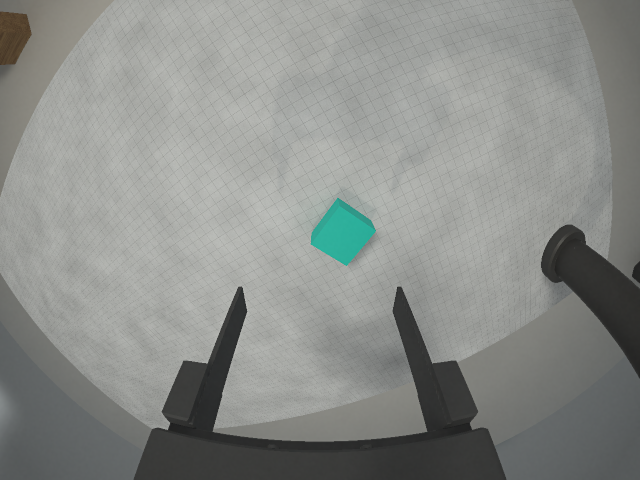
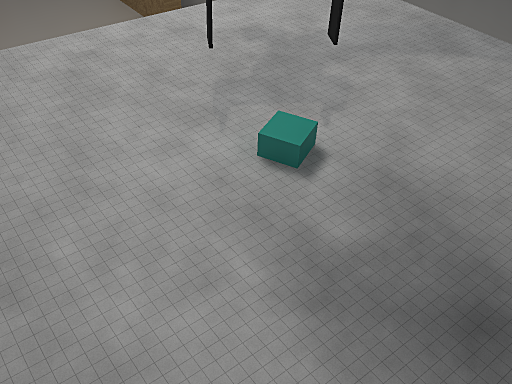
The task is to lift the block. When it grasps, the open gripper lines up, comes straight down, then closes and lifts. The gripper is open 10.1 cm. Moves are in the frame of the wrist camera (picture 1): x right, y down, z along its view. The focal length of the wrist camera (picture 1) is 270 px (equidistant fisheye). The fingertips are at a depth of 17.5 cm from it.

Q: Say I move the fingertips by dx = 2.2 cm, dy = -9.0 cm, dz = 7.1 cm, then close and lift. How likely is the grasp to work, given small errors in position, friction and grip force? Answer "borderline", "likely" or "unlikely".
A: unlikely

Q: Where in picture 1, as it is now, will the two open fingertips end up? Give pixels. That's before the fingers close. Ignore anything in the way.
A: (288, 186) and (396, 187)

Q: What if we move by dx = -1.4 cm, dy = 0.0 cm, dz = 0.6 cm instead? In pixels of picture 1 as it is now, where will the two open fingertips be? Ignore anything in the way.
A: (229, 296) and (373, 298)

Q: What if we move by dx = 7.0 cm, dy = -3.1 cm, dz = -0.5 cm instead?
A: (350, 254) and (486, 252)

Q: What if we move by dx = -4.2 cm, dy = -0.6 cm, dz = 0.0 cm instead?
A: (189, 288) and (332, 292)
